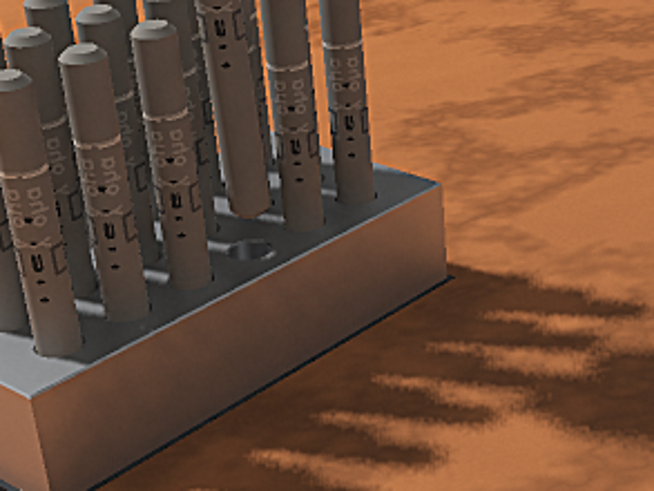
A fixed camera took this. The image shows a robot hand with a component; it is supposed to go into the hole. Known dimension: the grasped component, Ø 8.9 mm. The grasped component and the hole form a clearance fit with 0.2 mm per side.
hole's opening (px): (249,249)
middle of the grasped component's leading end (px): (251,212)
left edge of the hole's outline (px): (228,252)
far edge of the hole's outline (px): (248,240)
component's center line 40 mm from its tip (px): (223,34)
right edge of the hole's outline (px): (270,247)
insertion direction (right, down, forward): [0.02, 0.87, 0.49]
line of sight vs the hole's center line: 64°
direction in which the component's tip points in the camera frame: [0.05, 0.86, 0.51]
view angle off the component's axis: 64°
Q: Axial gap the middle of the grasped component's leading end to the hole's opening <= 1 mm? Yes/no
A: no
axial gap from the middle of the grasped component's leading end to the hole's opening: 9.1 mm
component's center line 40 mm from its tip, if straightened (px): (228,32)
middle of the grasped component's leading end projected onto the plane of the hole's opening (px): (255,250)
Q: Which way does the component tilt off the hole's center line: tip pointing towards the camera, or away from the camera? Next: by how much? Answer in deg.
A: away, 1°
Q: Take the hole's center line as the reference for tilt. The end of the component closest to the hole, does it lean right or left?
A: It leans right.
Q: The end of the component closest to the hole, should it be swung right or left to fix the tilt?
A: It should be swung left.
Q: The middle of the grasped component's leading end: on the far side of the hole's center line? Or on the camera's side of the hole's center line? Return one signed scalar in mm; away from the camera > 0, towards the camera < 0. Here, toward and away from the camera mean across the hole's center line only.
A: -0.6
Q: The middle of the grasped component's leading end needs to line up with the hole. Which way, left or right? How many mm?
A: left, 1.3 mm
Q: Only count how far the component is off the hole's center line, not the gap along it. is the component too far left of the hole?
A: no
